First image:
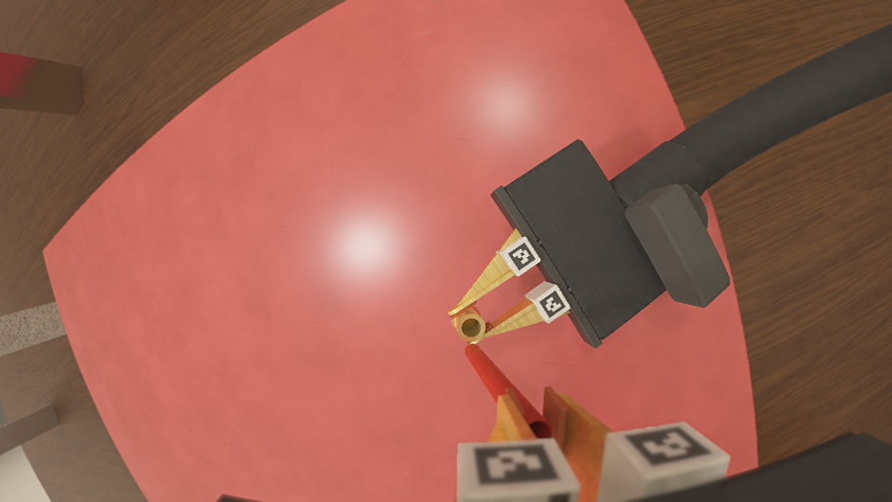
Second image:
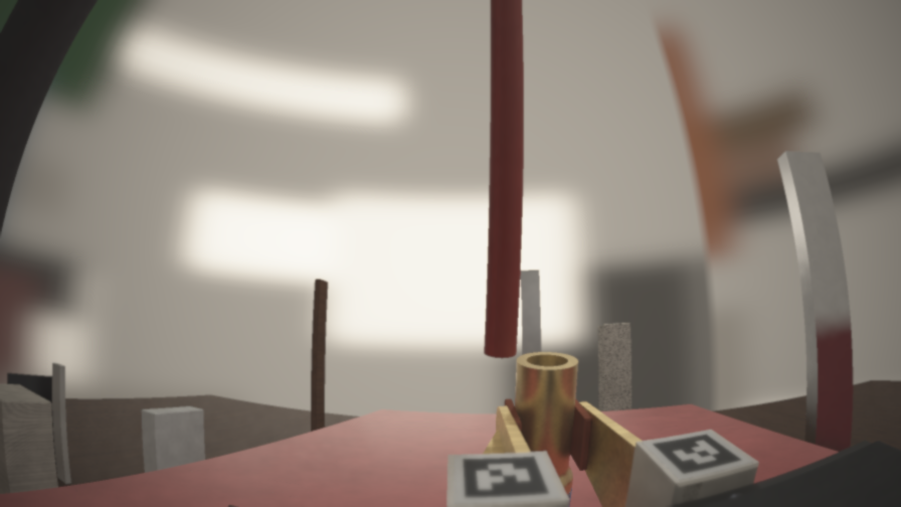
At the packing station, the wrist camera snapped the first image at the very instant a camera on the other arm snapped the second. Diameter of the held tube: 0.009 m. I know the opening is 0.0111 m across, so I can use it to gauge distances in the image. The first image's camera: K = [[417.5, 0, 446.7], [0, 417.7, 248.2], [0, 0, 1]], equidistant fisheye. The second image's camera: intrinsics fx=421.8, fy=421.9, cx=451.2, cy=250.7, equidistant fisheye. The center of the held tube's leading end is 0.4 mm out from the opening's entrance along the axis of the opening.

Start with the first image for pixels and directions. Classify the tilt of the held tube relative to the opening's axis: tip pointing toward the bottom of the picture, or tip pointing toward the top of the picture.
Down
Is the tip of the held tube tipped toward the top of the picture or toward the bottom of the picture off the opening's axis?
Down
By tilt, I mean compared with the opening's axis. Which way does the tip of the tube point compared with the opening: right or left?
Left
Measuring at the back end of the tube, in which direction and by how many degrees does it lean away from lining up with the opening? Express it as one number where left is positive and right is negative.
-2°
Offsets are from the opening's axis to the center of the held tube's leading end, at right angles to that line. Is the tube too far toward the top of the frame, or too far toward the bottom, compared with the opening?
Too far toward the bottom
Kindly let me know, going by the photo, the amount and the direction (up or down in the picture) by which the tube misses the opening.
Down, 13.6 mm
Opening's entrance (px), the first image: [471, 327]
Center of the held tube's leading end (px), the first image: [472, 351]
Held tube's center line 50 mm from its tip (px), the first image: [486, 370]
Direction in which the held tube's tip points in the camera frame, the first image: [-0.07, 0.07, 1.00]
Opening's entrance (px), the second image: [547, 360]
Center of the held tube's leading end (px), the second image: [500, 352]
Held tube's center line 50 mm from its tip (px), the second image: [506, 166]
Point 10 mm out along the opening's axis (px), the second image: [548, 322]
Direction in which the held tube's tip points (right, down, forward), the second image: [-0.02, 1.00, 0.09]
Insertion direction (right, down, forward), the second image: [0.00, 1.00, 0.03]
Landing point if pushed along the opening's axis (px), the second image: [500, 354]
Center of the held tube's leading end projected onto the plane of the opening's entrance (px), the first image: [472, 351]
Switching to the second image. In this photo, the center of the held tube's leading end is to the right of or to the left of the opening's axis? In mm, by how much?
Left, 12.7 mm
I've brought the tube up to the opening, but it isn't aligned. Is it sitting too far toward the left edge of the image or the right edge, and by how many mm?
The left edge, 12.7 mm
